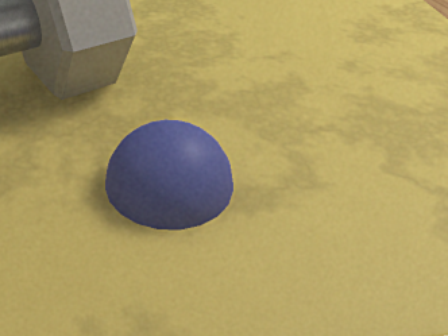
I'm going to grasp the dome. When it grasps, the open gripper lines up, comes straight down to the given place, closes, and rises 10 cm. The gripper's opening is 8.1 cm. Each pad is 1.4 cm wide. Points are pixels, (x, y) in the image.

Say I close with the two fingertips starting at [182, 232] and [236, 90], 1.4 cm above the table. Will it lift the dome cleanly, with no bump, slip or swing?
No
